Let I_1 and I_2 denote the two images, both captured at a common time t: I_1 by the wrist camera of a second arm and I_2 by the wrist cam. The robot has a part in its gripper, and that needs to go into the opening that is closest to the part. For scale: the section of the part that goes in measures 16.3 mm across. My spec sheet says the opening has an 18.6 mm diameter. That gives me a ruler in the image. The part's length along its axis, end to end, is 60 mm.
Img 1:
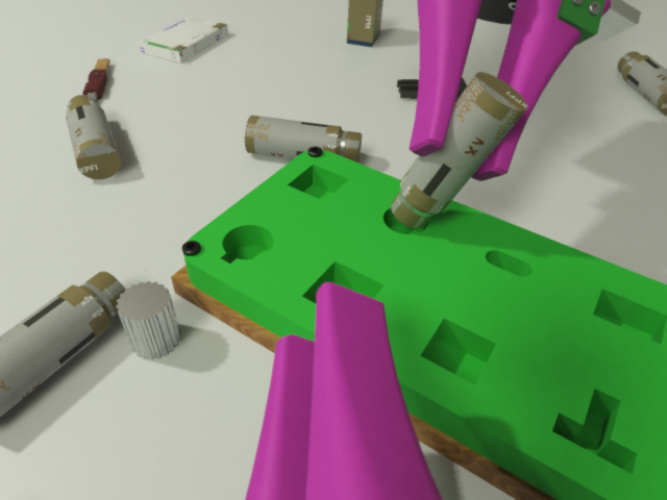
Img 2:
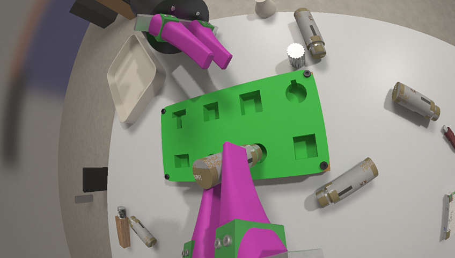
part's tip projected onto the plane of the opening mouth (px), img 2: (256, 152)
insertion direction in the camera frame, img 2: [0.43, 0.11, 0.90]
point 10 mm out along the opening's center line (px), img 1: (409, 200)
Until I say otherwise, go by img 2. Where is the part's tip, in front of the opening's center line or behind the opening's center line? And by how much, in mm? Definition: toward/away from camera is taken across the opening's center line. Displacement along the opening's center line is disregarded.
behind, 1 mm
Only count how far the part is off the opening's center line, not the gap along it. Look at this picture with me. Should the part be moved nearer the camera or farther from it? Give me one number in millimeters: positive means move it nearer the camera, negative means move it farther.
+1 mm
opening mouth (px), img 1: (405, 219)
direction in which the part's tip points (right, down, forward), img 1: [-0.42, 0.64, 0.64]
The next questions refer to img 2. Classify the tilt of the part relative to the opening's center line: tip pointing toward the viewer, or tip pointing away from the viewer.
toward
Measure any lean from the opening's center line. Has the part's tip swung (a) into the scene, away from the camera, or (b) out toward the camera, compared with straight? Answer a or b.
b
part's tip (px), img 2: (254, 152)
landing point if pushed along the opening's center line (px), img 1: (406, 221)
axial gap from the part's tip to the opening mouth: 4 mm
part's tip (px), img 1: (407, 214)
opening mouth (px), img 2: (256, 153)
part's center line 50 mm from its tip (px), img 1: (483, 114)
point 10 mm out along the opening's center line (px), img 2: (253, 153)
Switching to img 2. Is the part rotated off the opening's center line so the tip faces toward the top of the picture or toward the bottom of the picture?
up
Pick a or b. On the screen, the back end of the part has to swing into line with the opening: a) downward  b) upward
b
